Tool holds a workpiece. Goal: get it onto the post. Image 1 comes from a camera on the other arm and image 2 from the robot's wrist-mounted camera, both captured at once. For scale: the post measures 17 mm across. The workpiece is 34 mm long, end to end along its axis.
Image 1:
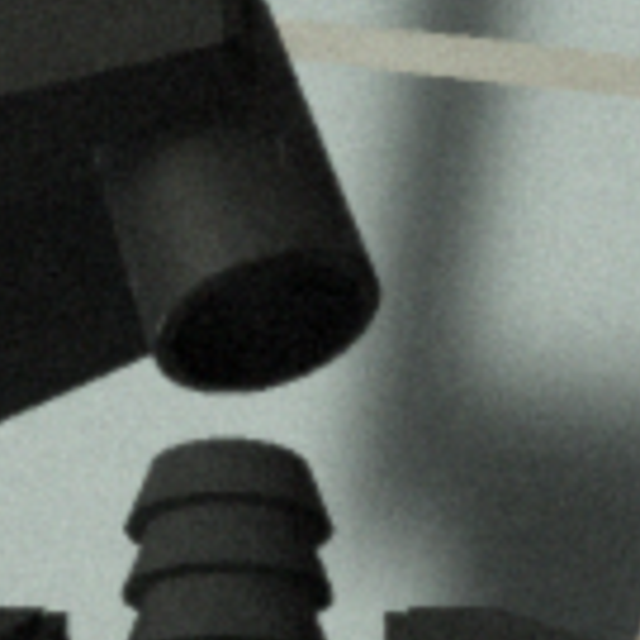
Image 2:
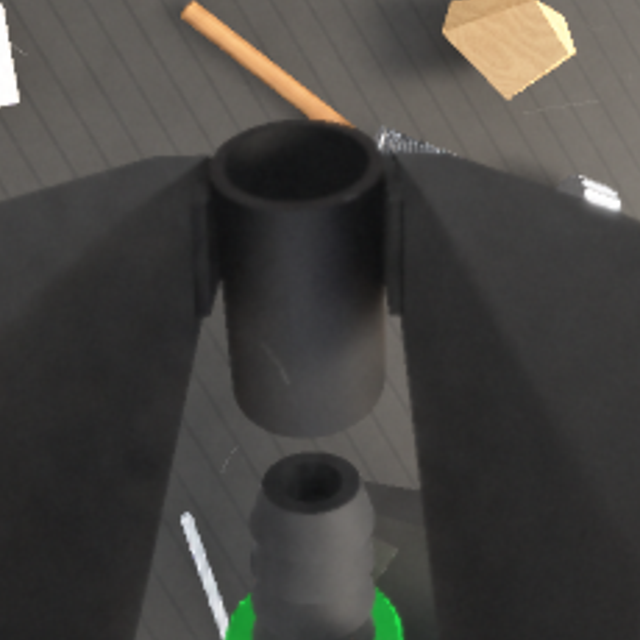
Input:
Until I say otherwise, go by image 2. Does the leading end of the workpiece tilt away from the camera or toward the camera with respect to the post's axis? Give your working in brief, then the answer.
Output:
If it were straight, the workpiece would be seen about 62° from end-on
It's seen about 45° from end-on
Its rear end leans 62 - 45 = 17° toward the camera, so its leading end points away from the camera
Final answer: away
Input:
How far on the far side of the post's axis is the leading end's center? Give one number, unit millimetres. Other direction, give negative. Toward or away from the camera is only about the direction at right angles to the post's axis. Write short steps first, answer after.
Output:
Image 2: leading end at [308, 377], post at [311, 481]
Image 1: leading end at [268, 328], post at [230, 470]
Let g be the gap along the axis, d the offset away from image 2's camera, and s the offset to the right in image 2
s ≈ -0.1 mm
In image 2 it looks 12.6 mm out along the axis: 0.83 g + 0.56 d = 12.6
In image 1 it looks 3.1 mm across the axis (right is positive): 0.98 d - 0.22 s = 3.1
Solving: g = 13.1 mm, d = 3.1 mm
Final answer: 3.1
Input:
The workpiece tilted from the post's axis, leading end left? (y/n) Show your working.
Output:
Leading end at [308, 377]
30 mm back along its center line: [298, 190]
If it were straight, that would be at [305, 161]
The difference has a component of 7.2 px left
At about 7.93 px/mm, that's 7.2 / 7.93 = 0.9 mm
Its rear end leans asin(0.9 / 30) = 2° that way, so its leading end points right
Final answer: no
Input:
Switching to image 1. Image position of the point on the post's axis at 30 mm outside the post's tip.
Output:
[235, 168]
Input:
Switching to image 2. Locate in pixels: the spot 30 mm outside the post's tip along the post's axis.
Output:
[308, 266]
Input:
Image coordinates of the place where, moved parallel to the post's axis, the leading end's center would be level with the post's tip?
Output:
[310, 466]
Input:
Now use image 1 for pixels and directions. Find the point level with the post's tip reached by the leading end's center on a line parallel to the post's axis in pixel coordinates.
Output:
[268, 468]
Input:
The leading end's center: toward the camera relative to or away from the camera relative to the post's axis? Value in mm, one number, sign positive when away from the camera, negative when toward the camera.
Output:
-0.5
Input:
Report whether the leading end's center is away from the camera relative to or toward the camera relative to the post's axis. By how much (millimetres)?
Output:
toward, 0.5 mm
